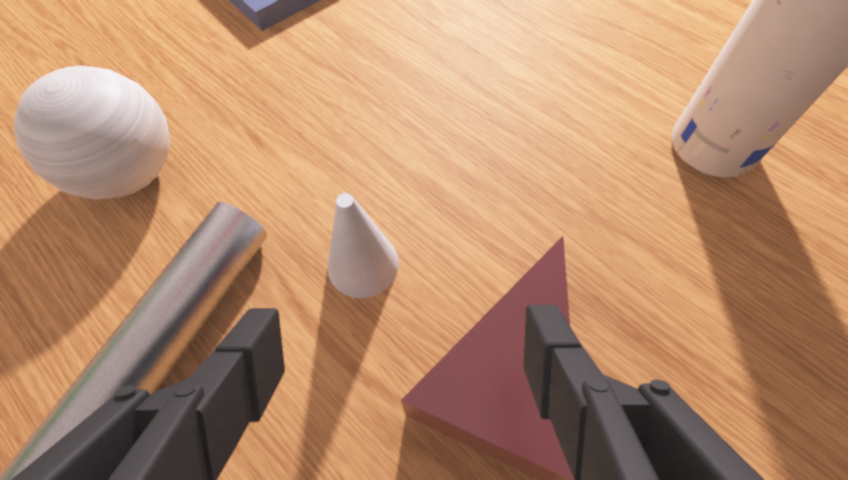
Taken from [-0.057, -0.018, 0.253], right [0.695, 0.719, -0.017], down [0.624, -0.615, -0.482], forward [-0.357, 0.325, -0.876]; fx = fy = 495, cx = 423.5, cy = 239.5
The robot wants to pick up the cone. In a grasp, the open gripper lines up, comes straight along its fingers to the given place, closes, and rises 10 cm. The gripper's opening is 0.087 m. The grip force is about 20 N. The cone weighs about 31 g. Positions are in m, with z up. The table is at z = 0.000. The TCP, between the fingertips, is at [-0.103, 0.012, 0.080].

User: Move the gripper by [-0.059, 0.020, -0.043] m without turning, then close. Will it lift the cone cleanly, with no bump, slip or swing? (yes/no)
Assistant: no

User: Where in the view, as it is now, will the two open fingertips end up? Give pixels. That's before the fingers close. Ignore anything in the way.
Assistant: [267, 257] and [444, 254]
